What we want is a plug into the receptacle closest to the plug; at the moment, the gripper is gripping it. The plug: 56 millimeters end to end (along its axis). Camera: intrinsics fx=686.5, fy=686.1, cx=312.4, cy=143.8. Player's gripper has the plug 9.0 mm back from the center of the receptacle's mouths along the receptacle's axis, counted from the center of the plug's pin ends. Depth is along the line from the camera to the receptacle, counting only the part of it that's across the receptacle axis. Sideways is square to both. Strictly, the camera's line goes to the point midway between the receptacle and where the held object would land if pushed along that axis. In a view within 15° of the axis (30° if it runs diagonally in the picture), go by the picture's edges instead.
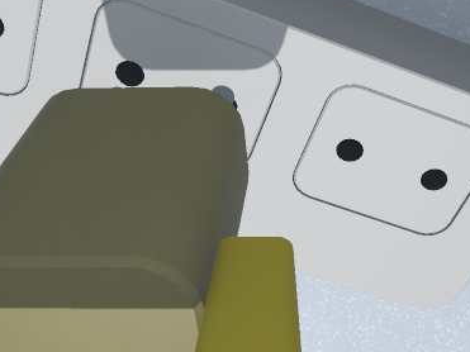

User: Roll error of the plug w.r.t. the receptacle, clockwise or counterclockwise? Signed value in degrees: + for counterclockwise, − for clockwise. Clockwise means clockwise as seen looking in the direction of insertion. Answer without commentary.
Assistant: 23
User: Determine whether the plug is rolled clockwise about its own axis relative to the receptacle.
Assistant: No
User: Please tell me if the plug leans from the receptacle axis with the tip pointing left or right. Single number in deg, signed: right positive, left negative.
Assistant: -1
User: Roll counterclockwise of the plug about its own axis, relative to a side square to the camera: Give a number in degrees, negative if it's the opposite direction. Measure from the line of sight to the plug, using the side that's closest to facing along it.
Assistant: 28
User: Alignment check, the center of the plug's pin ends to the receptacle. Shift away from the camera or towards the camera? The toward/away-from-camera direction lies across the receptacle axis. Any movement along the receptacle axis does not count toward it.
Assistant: Away
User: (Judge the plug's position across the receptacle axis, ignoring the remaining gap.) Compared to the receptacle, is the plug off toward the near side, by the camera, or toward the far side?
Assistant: Toward the near side, 4 mm.
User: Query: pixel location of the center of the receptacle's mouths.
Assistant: (177, 90)
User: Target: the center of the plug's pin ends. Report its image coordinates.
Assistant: (171, 95)
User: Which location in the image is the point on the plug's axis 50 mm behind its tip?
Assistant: (83, 297)
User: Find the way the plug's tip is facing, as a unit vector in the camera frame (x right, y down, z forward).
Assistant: [0.04, -0.55, 0.84]
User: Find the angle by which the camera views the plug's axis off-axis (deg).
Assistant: 32°
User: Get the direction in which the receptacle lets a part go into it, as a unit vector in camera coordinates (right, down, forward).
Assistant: [0.05, -0.54, 0.84]
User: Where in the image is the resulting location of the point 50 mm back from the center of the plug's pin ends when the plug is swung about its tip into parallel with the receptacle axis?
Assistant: (79, 295)
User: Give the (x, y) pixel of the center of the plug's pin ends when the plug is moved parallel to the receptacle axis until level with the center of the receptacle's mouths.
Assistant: (181, 72)
